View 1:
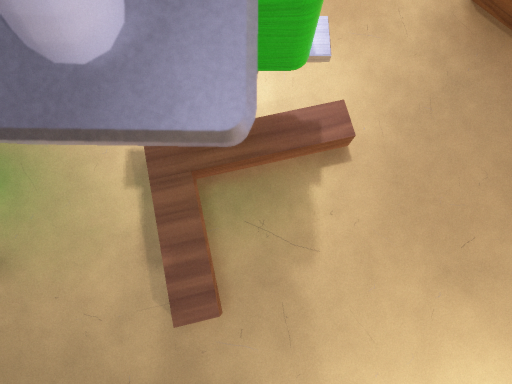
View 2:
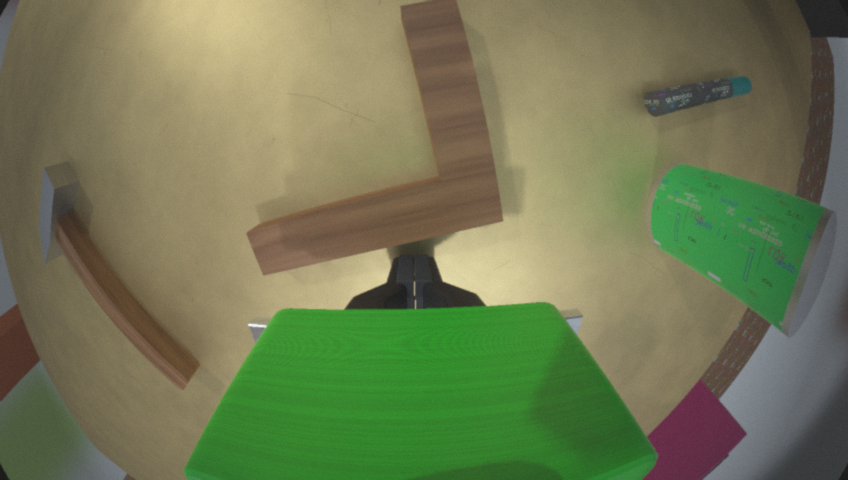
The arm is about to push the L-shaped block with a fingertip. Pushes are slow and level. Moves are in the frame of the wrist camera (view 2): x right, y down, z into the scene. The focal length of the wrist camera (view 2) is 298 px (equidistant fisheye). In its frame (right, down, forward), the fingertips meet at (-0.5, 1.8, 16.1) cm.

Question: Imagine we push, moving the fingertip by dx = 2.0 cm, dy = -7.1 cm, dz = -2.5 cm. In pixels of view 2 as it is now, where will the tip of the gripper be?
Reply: (455, 129)

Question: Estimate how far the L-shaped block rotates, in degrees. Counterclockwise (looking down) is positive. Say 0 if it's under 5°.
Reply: 17

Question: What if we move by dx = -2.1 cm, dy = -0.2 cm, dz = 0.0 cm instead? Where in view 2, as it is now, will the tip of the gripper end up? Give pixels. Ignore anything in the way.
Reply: (376, 268)

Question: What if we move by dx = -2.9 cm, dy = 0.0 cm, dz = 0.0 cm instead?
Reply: (362, 272)
